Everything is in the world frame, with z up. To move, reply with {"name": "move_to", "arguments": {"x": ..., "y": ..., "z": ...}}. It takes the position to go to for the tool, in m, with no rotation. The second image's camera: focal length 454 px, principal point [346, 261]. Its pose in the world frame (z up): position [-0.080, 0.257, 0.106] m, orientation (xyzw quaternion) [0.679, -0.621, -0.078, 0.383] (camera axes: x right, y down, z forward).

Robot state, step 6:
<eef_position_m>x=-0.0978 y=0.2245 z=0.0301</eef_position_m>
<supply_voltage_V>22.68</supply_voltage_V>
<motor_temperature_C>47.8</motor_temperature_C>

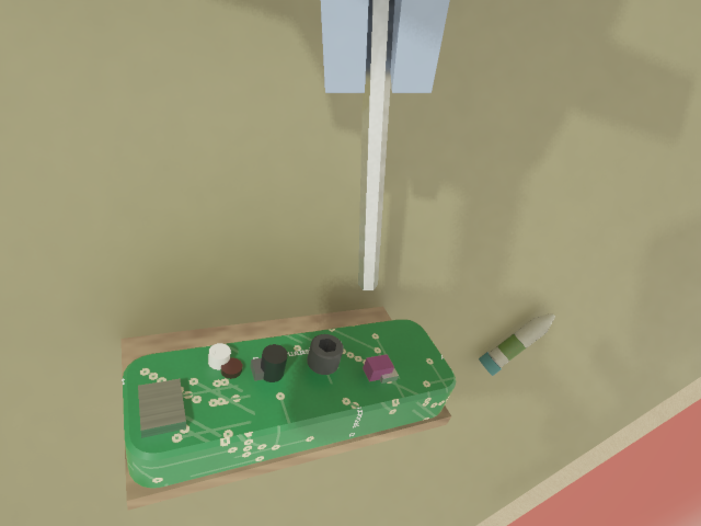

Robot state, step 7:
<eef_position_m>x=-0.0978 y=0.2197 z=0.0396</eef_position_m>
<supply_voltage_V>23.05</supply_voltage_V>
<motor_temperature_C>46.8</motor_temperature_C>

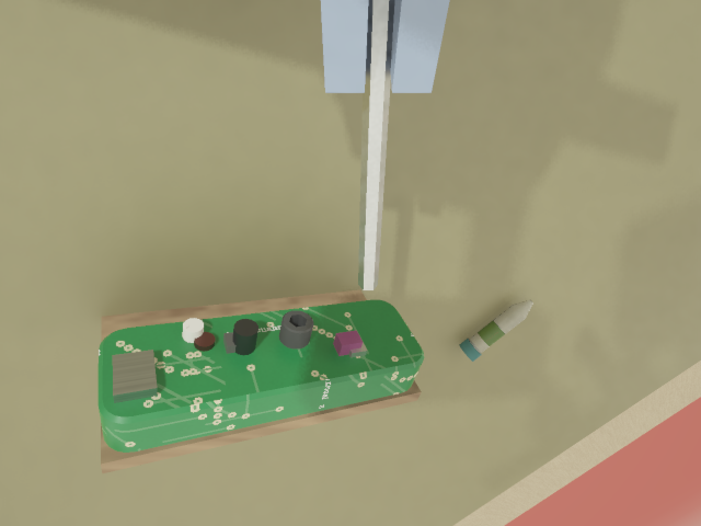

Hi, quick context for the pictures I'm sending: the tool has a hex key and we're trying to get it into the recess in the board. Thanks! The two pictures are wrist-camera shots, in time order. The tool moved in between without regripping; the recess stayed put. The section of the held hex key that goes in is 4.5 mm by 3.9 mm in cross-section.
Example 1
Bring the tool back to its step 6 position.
{"name": "move_to", "arguments": {"x": -0.0978, "y": 0.2245, "z": 0.0301}}
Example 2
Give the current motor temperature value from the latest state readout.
46.8 C
